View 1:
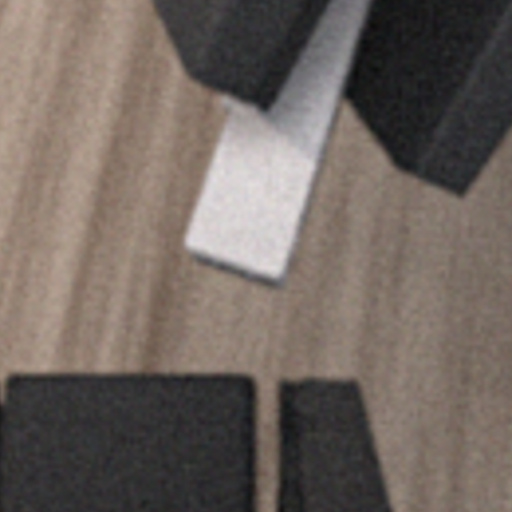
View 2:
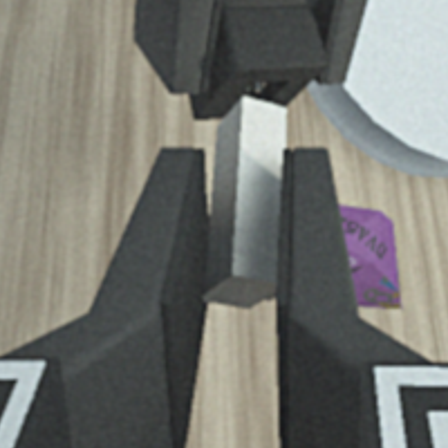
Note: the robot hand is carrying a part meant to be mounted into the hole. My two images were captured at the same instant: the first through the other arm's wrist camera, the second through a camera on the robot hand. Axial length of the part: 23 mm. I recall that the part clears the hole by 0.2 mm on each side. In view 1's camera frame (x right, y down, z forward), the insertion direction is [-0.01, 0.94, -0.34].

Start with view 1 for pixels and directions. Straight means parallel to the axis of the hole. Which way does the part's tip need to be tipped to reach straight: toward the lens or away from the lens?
Toward the lens, by 4°.
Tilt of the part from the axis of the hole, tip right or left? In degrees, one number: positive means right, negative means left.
-18
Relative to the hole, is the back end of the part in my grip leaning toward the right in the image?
Yes
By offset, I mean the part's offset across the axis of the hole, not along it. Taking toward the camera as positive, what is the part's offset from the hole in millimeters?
8.7 mm
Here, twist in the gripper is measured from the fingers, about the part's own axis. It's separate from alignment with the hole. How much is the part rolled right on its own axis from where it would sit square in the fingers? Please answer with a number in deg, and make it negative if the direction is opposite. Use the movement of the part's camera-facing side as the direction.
-29
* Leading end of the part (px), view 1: (235, 271)
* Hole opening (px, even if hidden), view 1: (140, 379)
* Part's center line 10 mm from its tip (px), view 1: (281, 131)
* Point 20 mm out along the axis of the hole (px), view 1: (148, 108)
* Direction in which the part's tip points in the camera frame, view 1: [-0.32, 0.91, -0.27]
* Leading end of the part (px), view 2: (251, 115)
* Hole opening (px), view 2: (259, 94)
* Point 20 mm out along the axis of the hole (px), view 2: (292, 224)
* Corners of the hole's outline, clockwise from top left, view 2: (252, 82), (290, 80), (266, 105), (229, 108)
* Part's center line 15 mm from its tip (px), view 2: (245, 223)
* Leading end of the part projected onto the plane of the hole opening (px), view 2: (240, 72)
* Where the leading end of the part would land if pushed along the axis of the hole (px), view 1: (234, 374)
